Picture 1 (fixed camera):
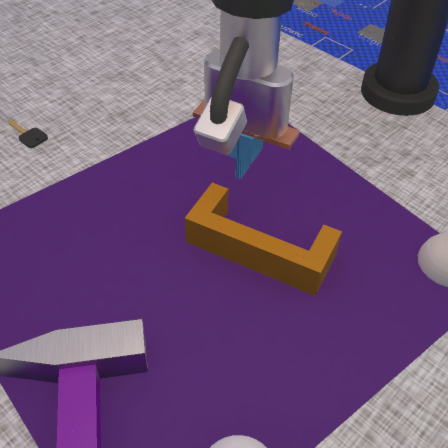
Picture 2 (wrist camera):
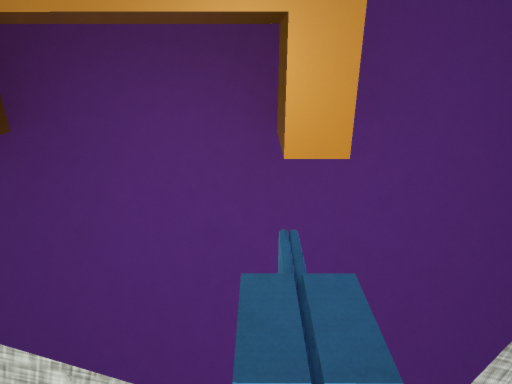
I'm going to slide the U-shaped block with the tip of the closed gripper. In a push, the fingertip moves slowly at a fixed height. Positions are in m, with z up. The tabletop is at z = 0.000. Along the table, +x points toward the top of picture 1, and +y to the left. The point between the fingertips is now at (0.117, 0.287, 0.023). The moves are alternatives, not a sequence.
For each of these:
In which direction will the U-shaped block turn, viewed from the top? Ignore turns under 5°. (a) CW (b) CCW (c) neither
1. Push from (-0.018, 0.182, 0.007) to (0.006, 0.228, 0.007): c
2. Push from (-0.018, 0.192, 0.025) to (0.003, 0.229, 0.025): c
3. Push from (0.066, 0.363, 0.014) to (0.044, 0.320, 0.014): c
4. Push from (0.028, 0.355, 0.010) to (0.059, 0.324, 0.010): a
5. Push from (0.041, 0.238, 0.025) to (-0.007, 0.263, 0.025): a
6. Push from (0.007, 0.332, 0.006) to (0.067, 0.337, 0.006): a
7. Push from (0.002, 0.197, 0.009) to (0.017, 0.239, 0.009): c
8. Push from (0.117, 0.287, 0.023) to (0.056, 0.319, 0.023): b
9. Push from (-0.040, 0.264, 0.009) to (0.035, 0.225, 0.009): b
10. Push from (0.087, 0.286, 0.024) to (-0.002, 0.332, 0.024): b
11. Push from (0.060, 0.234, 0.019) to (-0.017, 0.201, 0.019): a
